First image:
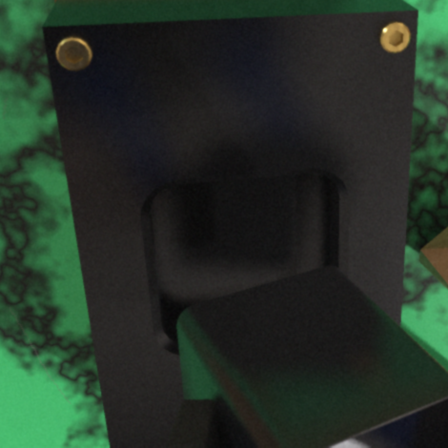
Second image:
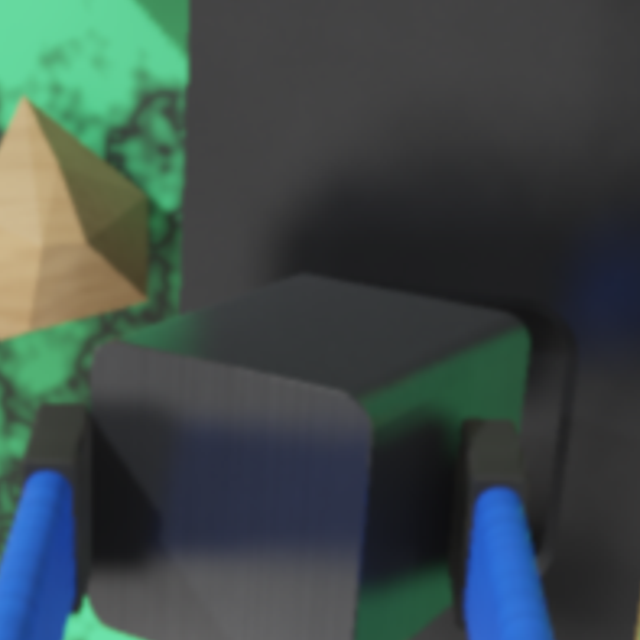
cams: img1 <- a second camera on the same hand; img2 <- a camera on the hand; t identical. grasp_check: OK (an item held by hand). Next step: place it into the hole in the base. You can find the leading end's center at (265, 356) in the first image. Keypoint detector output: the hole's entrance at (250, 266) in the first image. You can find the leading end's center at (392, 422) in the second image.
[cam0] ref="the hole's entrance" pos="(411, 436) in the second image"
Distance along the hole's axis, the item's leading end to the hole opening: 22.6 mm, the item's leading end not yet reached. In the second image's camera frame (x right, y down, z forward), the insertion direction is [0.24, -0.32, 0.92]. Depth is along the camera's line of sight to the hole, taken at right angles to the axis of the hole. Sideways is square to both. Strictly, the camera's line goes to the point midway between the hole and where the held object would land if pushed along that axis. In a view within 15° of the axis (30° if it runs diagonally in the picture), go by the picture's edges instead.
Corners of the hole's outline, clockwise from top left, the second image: (281, 284), (571, 316), (538, 585), (267, 545)

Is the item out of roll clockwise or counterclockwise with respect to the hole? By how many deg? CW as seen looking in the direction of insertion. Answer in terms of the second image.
0 degrees
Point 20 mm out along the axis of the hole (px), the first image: (261, 312)

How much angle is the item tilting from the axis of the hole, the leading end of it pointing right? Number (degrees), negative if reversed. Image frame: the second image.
16

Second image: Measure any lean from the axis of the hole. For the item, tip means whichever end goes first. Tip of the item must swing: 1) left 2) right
1
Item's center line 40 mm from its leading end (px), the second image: (246, 504)
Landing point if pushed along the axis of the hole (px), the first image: (252, 300)

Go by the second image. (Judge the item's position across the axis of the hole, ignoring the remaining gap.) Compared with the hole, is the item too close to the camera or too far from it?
Too close
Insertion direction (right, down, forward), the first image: [-0.21, -0.42, 0.88]
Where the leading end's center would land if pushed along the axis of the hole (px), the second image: (416, 377)
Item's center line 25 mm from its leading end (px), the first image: (319, 428)
